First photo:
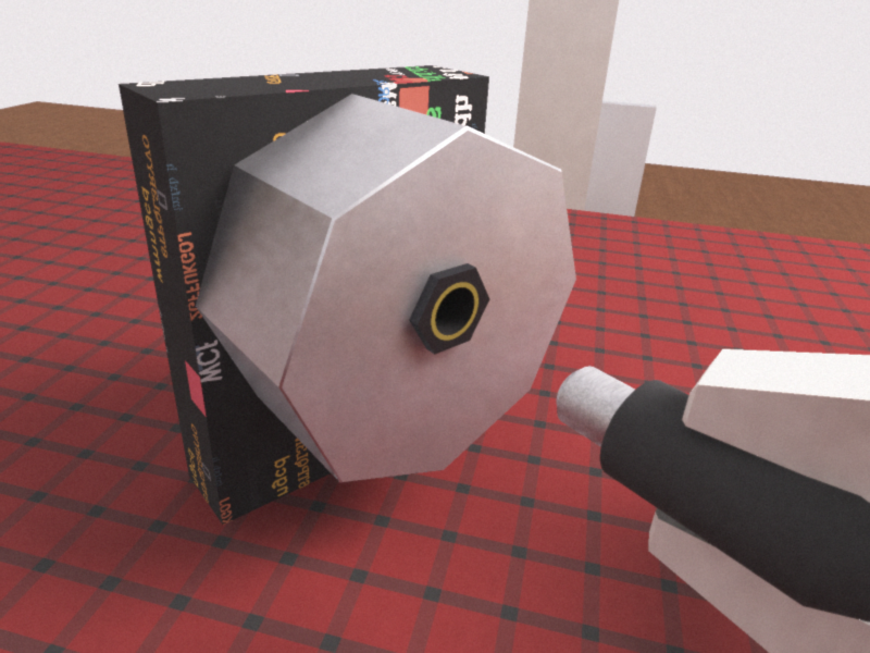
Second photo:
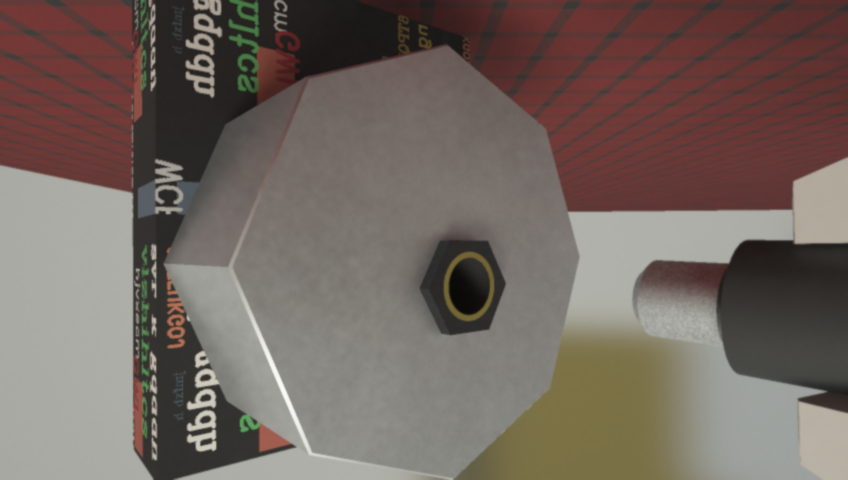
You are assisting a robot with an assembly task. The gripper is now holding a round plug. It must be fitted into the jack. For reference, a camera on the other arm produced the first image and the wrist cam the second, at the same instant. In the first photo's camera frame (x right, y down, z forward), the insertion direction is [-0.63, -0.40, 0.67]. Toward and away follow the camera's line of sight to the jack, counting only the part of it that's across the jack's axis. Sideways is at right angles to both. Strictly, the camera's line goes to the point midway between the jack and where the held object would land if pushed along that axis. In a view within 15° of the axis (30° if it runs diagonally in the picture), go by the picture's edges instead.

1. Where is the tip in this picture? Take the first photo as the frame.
(571, 390)
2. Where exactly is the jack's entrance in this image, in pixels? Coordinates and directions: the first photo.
(455, 311)
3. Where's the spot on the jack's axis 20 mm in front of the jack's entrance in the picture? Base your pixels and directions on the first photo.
(520, 349)
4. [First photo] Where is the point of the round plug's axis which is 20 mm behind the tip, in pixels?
(666, 446)
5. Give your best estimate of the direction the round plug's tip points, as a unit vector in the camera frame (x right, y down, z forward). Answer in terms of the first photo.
[-0.60, -0.37, 0.71]
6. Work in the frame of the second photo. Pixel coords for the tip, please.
(645, 296)
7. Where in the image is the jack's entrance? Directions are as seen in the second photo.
(469, 286)
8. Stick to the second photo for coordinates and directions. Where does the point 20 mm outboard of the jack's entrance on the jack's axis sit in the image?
(549, 291)
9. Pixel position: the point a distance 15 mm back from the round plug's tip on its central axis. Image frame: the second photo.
(755, 307)
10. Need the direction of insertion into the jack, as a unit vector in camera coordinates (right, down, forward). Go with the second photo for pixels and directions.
[-0.63, 0.02, 0.78]
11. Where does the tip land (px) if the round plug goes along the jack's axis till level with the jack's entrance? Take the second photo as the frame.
(480, 285)
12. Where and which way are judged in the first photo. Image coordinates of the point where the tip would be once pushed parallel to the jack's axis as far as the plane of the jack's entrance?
(444, 314)
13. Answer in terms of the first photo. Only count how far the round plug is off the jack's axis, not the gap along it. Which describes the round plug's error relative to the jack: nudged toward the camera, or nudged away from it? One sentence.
It's nudged toward the camera.
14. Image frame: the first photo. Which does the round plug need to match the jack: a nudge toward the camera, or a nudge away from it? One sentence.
It needs a nudge away from the camera.
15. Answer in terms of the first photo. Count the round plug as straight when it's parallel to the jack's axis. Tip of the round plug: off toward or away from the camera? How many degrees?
Away, 3°
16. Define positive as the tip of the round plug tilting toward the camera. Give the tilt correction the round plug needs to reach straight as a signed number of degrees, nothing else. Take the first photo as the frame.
3
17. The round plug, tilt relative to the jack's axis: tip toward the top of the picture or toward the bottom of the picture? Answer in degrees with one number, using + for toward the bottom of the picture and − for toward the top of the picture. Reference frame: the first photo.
0
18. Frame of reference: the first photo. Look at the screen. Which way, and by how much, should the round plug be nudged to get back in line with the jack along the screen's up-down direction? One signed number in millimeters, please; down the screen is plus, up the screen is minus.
-1.8 mm
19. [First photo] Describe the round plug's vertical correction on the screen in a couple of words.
Move it up
